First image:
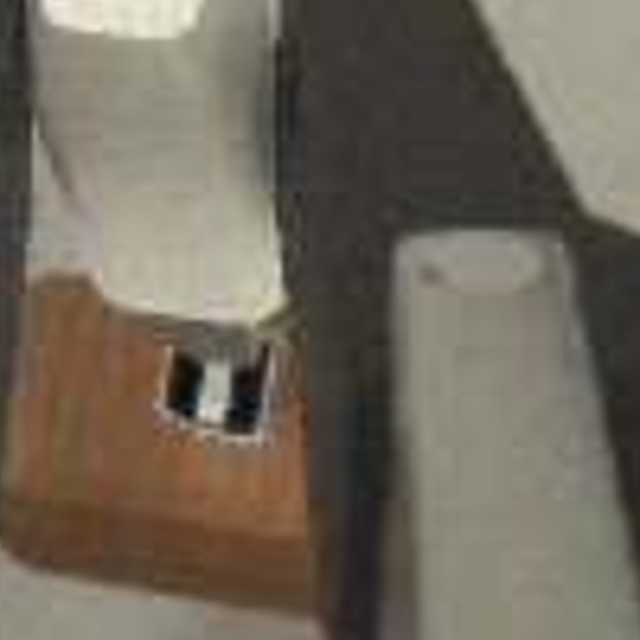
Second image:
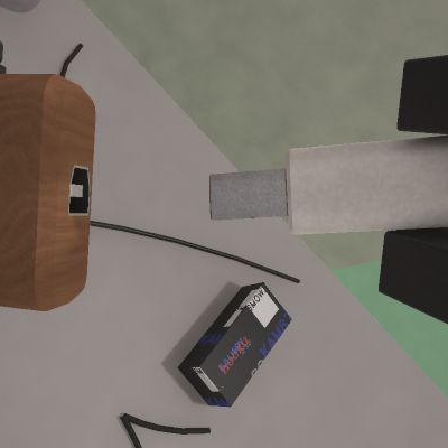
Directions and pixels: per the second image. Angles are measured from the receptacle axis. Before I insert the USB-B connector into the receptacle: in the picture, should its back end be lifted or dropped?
Dropped
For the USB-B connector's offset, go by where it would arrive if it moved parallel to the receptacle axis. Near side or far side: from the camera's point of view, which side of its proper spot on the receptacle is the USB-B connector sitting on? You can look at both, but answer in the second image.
Near side
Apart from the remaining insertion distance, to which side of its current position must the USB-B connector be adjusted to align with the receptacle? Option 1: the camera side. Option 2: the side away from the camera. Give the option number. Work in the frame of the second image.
2
